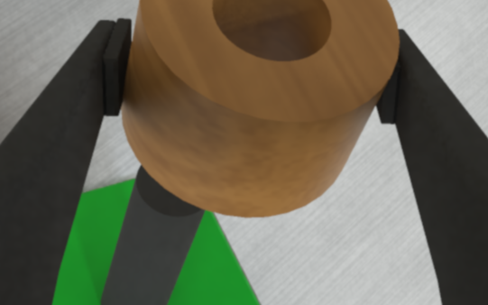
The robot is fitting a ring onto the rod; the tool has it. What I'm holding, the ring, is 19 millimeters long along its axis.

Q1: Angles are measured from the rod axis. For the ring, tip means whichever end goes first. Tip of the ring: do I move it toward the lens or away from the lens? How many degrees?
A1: Toward the lens, 2°
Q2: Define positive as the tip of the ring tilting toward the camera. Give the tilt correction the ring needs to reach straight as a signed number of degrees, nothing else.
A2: 2
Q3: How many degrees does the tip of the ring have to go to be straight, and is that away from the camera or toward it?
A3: 2°, toward the camera
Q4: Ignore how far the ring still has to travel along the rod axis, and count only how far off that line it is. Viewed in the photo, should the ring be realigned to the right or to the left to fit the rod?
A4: Left
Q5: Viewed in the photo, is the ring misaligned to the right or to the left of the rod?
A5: Right
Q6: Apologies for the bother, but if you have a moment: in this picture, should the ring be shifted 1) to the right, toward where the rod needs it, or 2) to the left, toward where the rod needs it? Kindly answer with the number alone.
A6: 2
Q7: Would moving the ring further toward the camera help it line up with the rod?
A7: No
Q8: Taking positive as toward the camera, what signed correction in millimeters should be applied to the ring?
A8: -4 mm
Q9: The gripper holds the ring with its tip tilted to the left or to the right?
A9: The tip is tilted to the right.
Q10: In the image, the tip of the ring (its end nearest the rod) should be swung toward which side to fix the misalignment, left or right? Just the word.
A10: left
